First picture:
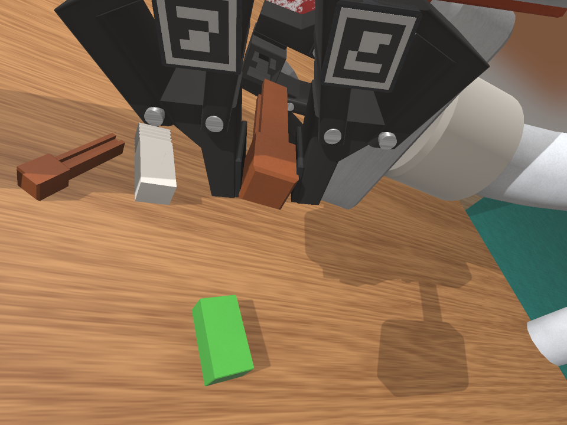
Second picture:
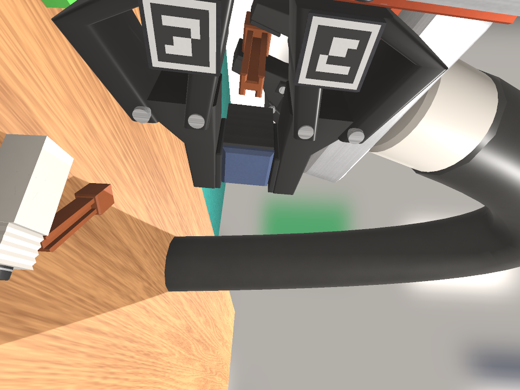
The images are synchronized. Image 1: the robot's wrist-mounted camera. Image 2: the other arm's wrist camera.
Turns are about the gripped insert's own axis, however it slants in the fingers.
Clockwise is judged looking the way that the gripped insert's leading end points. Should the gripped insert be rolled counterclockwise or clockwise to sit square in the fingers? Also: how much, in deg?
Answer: 16° counterclockwise

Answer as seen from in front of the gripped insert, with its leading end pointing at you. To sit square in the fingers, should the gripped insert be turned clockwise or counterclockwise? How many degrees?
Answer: 16° clockwise

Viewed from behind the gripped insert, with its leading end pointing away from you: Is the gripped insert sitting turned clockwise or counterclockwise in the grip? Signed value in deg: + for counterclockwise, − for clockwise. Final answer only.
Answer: -16
